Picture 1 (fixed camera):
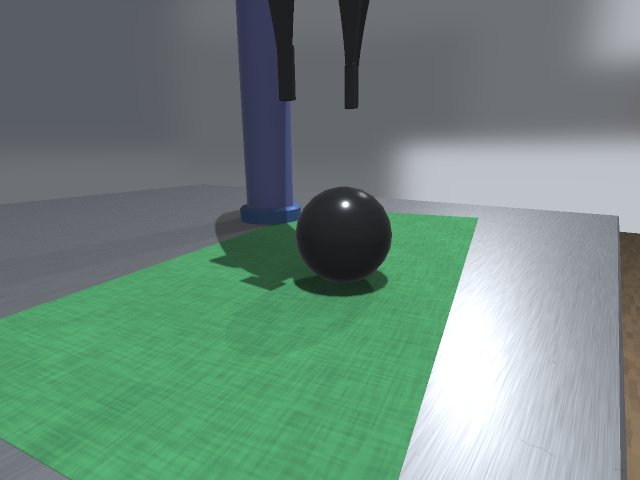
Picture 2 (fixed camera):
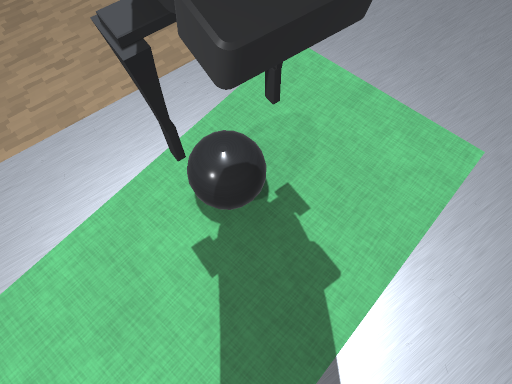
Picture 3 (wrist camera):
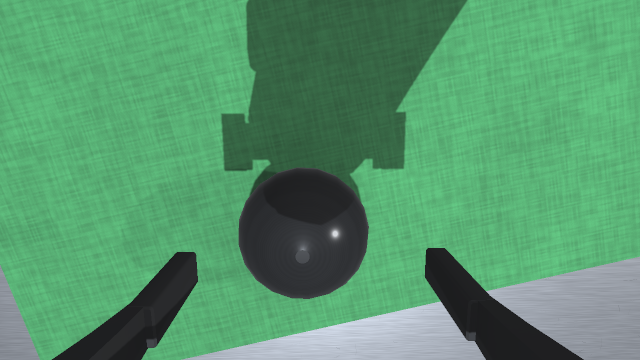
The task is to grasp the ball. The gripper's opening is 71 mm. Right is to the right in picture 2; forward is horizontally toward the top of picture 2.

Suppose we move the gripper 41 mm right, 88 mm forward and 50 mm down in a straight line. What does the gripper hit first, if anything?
Nothing
